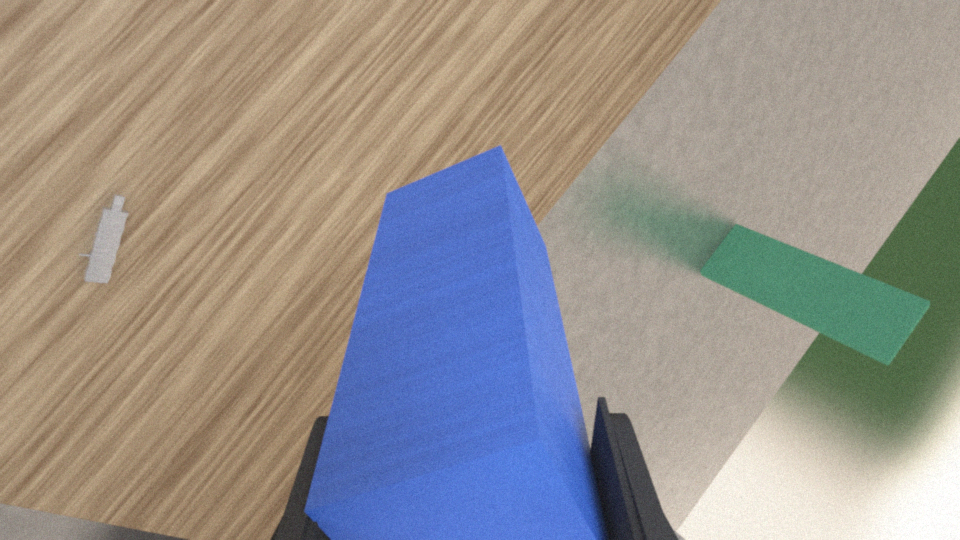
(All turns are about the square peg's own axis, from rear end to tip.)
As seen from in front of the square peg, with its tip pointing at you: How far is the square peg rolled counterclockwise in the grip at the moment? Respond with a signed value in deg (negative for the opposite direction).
-23.7
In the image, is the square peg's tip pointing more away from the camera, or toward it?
Away
